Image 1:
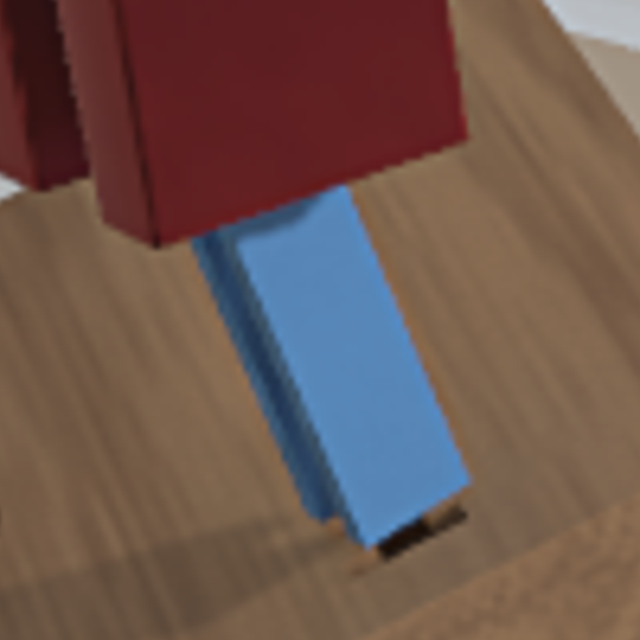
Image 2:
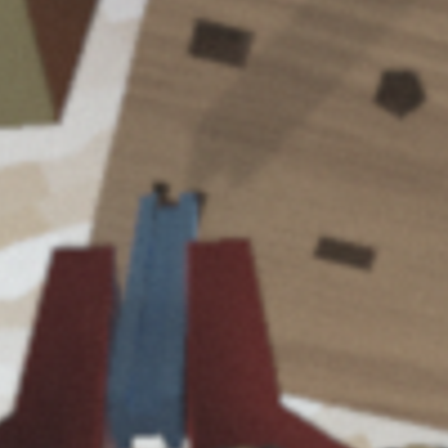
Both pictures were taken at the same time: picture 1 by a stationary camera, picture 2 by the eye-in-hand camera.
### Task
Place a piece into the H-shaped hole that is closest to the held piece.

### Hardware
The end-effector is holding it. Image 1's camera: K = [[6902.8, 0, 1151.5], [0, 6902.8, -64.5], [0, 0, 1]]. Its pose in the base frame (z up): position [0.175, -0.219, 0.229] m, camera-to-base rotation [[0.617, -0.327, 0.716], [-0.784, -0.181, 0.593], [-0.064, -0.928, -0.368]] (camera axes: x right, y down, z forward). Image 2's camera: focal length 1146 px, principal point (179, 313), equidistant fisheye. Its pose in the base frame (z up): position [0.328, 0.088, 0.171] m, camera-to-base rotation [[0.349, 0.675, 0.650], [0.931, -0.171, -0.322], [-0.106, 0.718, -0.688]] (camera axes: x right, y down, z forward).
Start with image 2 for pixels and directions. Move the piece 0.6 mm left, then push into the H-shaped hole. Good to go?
No. That move goes the wrong way. Tilt the piece's tail end 4° toward the camera, pivoting on its tip. Turn it 17° clockwise, as seen from its tail end. Shift the piece 0.6 mm right. Then push it straight in.

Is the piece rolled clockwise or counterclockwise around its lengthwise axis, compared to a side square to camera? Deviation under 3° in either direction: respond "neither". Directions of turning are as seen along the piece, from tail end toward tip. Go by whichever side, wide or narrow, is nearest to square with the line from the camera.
Counterclockwise
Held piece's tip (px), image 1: (388, 498)
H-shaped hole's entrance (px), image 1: (395, 522)
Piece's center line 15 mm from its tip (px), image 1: (294, 277)
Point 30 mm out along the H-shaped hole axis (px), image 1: (173, 90)
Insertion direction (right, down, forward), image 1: [0.36, 0.83, 0.43]
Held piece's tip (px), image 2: (169, 217)
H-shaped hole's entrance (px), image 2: (174, 211)
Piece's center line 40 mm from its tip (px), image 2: (149, 397)
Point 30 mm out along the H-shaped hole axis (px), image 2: (165, 319)
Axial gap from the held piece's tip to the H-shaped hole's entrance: 1.9 mm
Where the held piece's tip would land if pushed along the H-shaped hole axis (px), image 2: (170, 212)
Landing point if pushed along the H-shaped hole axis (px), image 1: (401, 524)

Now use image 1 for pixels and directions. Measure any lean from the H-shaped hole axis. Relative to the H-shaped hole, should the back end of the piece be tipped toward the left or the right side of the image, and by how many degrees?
Toward the left side, 4 degrees

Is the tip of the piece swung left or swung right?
It's swung left.
